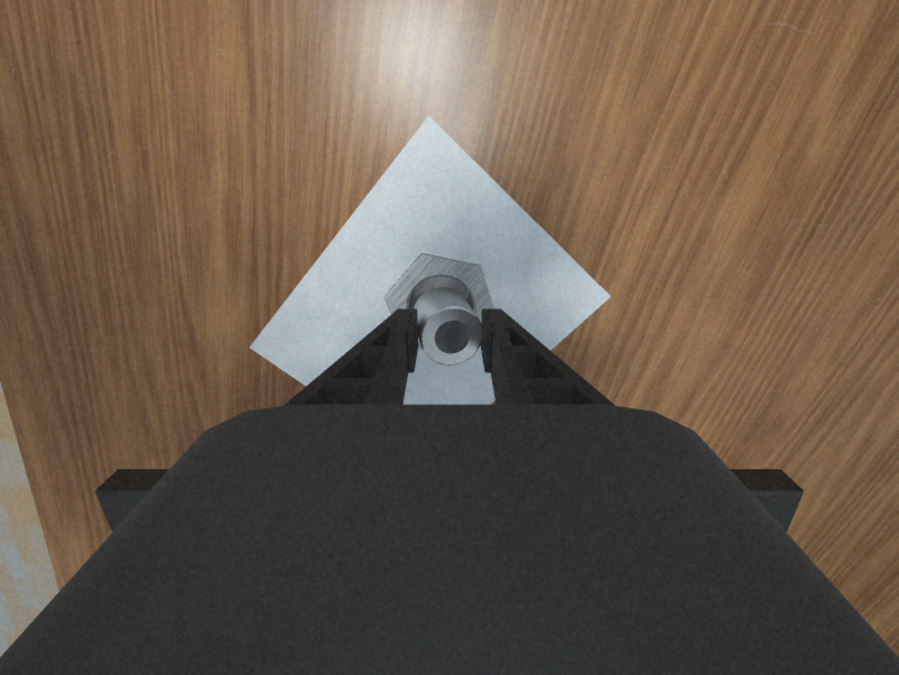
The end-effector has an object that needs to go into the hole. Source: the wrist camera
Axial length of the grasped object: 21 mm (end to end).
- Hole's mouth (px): (440, 308)
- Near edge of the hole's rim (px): (442, 277)
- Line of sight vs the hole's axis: 21 degrees
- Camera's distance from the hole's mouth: 15.6 cm
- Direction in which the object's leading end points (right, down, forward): [-0.19, -0.39, 0.90]
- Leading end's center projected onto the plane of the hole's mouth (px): (441, 311)
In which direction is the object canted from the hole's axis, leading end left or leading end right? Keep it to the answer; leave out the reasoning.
Left
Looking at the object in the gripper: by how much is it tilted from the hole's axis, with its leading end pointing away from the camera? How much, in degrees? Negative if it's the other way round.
2
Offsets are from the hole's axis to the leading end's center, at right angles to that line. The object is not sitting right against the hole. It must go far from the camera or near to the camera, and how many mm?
Near to the camera, by 1.1 mm.
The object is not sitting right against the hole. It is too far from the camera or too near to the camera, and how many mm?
Too far from the camera, by 1.1 mm.
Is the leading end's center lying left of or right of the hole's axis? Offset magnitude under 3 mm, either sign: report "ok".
ok
